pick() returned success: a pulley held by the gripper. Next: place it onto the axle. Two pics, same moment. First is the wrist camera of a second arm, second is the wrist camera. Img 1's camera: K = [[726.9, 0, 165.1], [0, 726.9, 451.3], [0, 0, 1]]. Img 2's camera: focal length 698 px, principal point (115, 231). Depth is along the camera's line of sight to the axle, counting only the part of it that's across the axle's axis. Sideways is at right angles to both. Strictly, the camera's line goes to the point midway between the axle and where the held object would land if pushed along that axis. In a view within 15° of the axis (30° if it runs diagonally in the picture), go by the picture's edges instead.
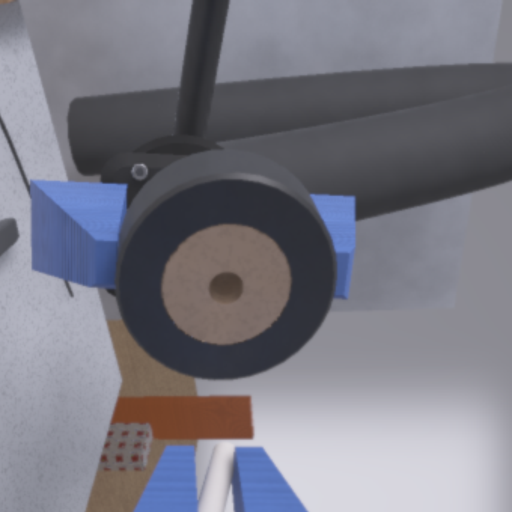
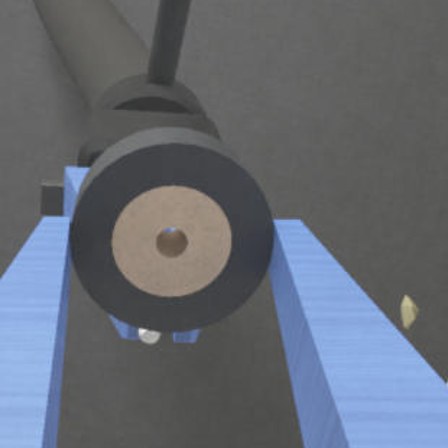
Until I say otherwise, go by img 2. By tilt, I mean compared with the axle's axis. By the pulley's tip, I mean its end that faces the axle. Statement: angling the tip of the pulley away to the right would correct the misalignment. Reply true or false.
true
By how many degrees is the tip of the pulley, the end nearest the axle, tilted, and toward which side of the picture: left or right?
13° to the left
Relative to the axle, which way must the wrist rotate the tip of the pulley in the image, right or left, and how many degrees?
Right, 13 degrees
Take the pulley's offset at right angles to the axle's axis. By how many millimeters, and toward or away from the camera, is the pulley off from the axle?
32.7 mm toward the camera.
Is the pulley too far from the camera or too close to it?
Too close to the camera, by 32.7 mm.
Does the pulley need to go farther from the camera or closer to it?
Farther from the camera, by 32.7 mm.
